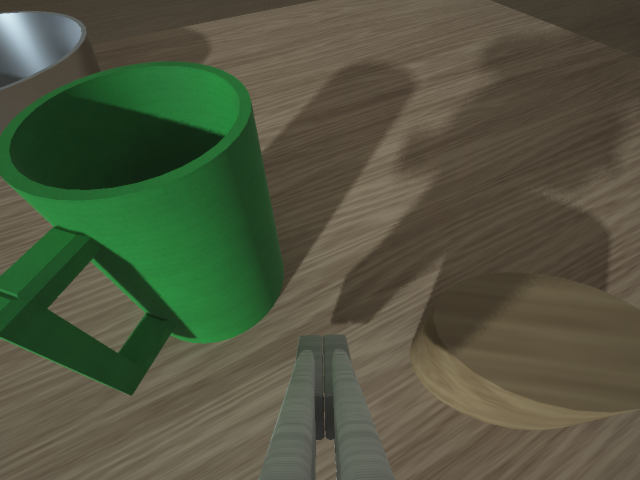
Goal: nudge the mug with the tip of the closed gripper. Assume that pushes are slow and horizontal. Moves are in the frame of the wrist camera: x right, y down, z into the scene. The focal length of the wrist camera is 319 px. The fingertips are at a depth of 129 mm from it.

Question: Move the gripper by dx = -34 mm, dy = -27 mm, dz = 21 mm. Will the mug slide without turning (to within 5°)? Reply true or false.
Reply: false

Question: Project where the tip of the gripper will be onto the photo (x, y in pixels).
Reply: (251, 277)

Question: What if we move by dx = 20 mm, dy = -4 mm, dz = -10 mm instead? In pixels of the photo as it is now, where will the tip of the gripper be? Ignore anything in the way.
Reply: (377, 349)

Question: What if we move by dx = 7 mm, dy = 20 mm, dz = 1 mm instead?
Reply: (339, 399)

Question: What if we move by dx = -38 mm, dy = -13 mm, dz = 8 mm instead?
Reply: (233, 313)

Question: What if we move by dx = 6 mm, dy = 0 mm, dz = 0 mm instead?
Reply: (337, 350)
